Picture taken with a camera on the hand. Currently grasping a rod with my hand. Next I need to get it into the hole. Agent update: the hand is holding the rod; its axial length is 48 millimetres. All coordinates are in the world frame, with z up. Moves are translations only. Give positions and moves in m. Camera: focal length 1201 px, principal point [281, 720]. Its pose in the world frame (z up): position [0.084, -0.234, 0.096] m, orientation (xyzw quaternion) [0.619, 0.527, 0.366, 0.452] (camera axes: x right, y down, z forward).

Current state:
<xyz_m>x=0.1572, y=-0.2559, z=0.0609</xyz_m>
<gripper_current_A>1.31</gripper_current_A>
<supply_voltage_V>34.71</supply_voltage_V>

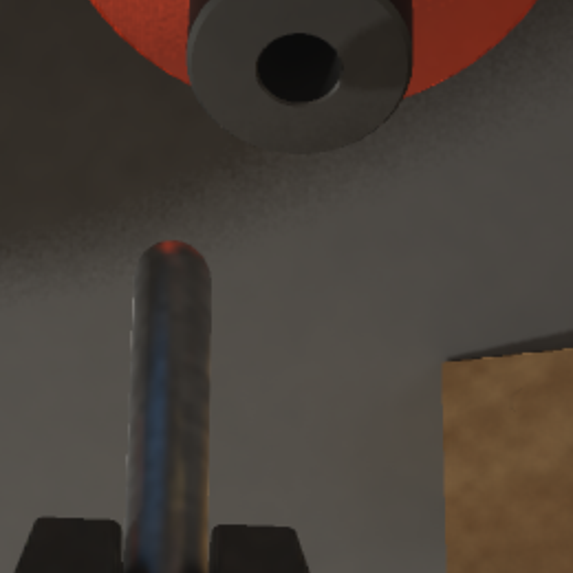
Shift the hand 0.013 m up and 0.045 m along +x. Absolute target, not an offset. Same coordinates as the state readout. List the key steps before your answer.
Now at x=0.1572, y=-0.2559, z=0.0609
Move by x=0.0450, y=0.0000, z=0.0130
x: 0.1572 + 0.0450 = 0.2022
y: -0.2559 + 0.0000 = -0.2559
z: 0.0609 + 0.0130 = 0.0739
=> x=0.2022, y=-0.2559, z=0.0739
